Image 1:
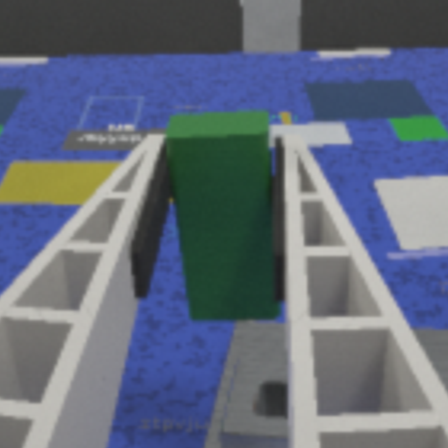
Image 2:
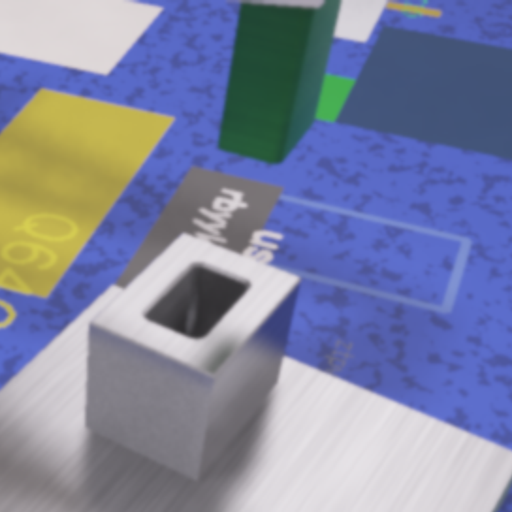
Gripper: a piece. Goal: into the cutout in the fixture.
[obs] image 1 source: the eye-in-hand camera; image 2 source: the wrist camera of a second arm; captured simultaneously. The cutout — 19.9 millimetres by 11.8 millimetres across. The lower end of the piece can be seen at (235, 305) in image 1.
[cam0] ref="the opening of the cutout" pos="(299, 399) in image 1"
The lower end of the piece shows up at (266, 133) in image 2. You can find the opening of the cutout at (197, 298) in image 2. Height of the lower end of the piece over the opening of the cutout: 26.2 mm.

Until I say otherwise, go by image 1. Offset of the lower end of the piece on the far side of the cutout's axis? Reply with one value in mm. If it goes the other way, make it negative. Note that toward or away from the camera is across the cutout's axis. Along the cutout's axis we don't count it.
4
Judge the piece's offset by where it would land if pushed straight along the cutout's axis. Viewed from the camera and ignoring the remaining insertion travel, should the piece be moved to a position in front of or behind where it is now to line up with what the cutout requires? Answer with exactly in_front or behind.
in_front
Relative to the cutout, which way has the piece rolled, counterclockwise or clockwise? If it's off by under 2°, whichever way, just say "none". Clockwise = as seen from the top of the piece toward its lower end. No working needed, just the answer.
counterclockwise
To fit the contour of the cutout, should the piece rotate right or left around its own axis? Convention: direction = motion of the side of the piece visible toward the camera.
left
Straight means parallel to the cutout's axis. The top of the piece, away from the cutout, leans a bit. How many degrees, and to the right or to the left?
3° to the left
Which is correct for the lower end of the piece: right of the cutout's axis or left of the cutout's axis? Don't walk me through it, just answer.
left
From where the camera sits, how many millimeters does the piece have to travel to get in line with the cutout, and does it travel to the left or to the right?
14 mm, to the right
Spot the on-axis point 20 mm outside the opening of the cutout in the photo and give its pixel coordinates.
(301, 336)
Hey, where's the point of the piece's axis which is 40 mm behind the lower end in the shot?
(219, 139)
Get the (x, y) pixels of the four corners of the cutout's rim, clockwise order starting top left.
(260, 379), (343, 385), (341, 419), (253, 413)
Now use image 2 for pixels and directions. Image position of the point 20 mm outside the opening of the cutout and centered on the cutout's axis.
(210, 201)
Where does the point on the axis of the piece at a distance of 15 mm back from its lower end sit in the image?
(284, 43)
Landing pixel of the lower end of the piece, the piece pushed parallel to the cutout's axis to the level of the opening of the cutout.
(244, 262)
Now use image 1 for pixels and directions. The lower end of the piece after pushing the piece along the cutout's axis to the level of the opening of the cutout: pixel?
(238, 389)
